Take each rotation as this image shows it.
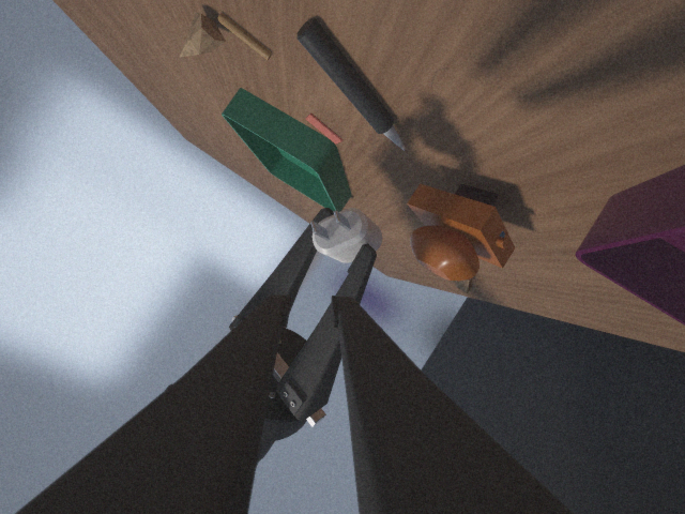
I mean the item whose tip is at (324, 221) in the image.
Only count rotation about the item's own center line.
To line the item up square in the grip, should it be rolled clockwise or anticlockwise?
Anticlockwise
